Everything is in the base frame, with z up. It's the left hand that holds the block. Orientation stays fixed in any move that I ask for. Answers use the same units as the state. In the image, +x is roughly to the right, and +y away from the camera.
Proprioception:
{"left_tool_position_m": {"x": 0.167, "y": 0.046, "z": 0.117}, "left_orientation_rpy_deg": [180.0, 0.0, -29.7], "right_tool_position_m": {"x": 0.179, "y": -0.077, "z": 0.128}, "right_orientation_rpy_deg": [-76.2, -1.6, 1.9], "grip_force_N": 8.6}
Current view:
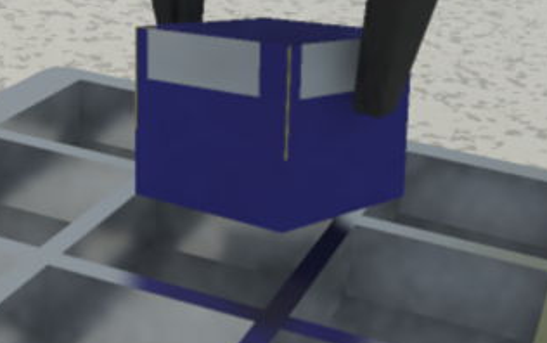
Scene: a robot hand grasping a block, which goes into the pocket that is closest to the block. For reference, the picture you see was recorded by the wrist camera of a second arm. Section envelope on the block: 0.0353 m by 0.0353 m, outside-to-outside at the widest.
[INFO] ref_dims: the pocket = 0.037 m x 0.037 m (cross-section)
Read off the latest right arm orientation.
[-76.2, -1.6, 1.9]

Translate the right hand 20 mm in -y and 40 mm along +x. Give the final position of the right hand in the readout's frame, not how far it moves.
{"x": 0.219, "y": -0.097, "z": 0.128}
